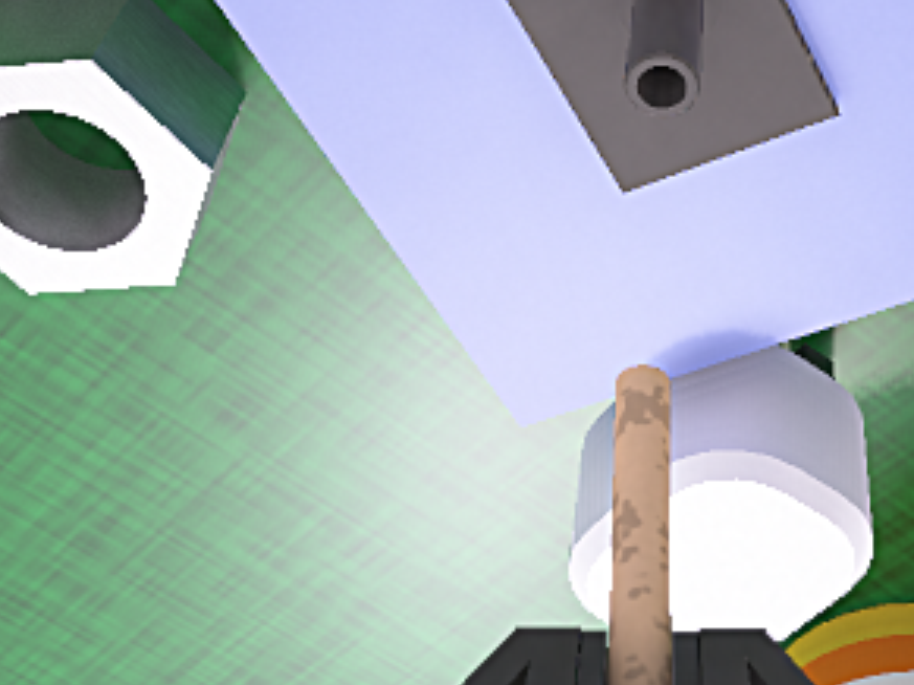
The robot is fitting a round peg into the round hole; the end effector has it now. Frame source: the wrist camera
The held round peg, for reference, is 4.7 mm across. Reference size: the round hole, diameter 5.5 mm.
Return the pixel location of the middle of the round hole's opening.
(661, 87)

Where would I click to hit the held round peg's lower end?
(642, 383)

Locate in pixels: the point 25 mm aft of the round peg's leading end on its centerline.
(640, 632)

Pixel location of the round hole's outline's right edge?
(687, 89)

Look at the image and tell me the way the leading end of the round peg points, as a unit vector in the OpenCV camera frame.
[0.00, -0.65, 0.76]

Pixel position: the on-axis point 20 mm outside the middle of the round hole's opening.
(653, 198)

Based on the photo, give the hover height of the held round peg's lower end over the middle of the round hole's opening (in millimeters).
43.6 mm

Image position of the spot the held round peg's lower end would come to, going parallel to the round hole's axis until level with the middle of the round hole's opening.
(663, 106)

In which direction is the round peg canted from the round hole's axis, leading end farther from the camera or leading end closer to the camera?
closer

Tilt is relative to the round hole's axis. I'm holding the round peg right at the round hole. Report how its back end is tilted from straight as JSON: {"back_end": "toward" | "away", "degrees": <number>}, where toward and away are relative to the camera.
{"back_end": "away", "degrees": 5}

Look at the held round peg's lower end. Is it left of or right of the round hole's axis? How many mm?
right, 0.3 mm

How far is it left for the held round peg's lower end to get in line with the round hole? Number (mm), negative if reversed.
+0.3

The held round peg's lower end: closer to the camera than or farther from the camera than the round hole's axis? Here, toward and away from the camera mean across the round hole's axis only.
farther

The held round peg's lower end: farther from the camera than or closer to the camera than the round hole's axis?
farther

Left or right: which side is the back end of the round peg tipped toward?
Right

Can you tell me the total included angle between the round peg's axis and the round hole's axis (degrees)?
5°
